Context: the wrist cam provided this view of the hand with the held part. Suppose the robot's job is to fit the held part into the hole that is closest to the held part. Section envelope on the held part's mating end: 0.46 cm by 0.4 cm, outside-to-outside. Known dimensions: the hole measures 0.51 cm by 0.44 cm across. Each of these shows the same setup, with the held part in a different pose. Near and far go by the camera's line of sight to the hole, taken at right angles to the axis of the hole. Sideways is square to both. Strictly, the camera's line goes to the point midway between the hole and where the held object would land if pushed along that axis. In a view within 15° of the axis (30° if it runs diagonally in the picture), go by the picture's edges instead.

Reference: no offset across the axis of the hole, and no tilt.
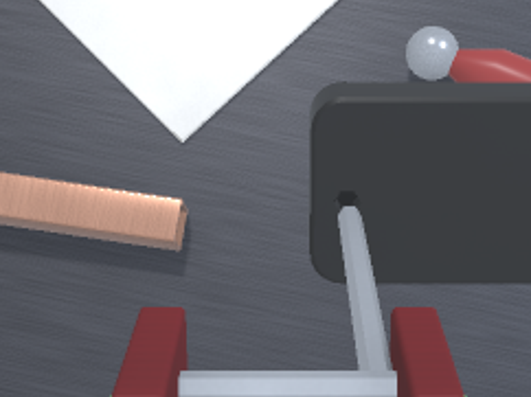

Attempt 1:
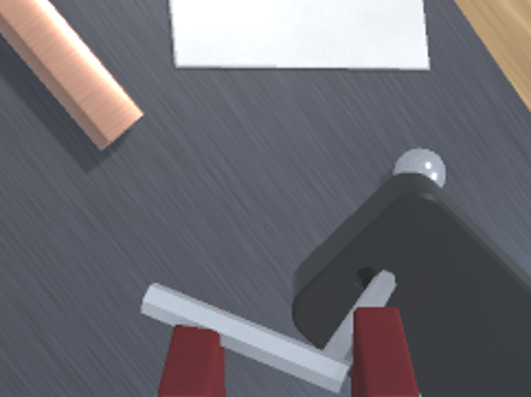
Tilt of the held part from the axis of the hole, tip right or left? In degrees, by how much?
Right, 7.9 deg
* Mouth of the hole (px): [366, 278]
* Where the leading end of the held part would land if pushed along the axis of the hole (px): [384, 275]

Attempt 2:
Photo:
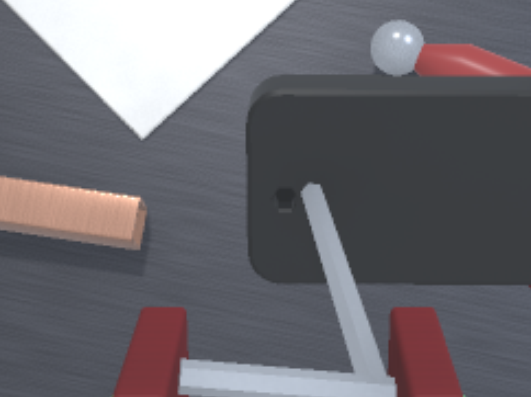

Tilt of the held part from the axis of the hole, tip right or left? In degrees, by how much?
Left, 5.4 deg

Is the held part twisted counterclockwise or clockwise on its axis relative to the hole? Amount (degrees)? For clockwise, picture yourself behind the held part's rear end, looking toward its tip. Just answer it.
Clockwise, 8.5 deg
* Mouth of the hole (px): [285, 199]
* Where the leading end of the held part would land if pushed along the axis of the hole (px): [312, 190]

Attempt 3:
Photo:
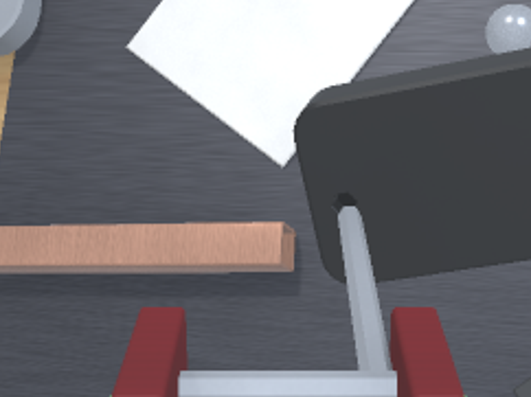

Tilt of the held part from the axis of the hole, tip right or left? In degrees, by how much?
Left, 9.5 deg

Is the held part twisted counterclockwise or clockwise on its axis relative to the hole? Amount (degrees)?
Clockwise, 13.1 deg
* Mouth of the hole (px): [344, 204]
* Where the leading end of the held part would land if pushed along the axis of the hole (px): [354, 202]

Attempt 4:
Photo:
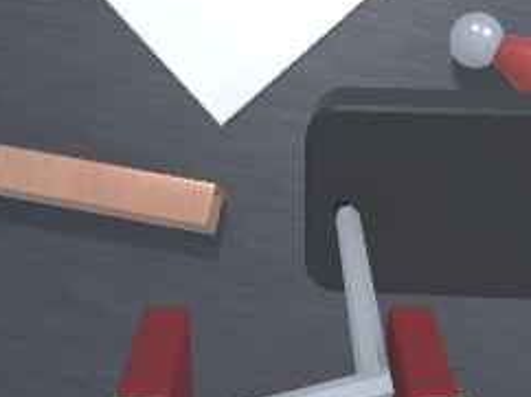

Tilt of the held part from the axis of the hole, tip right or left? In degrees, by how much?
Left, 5.1 deg

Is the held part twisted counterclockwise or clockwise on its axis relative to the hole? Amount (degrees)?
Counterclockwise, 15.8 deg
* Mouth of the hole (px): [342, 211]
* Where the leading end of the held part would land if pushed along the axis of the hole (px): [348, 206]

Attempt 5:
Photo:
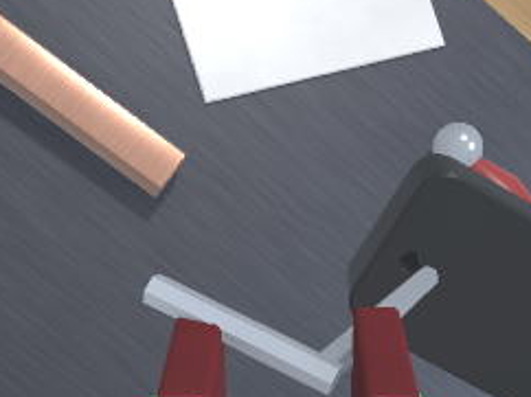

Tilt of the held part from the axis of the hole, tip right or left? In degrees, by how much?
Right, 13.6 deg

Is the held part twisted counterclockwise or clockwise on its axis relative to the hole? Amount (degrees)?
Counterclockwise, 9.6 deg
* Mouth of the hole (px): [410, 262]
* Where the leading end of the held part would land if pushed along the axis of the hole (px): [417, 244]
